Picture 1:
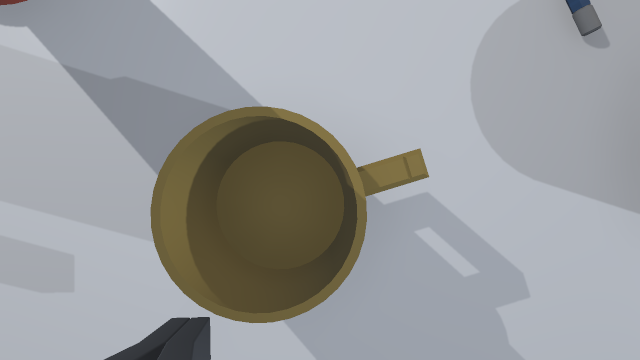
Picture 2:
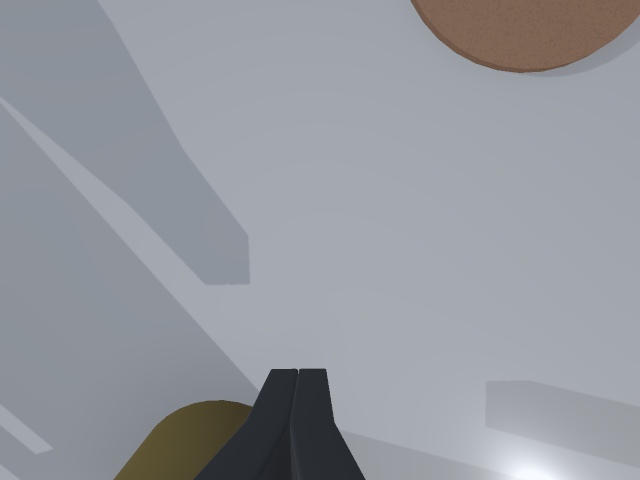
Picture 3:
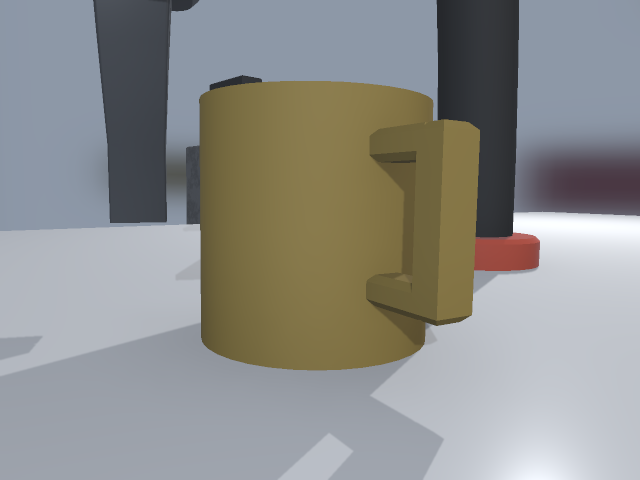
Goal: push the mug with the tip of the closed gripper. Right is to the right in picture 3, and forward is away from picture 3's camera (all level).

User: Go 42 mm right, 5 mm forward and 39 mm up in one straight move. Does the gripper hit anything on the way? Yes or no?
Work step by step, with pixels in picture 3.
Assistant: Path of the gripper's tip: (139, 221) to (249, 121)
Height above the table: 37 mm to 77 mm
After 28 mm, a finger hits the mug at (221, 110).
Answer: Yes
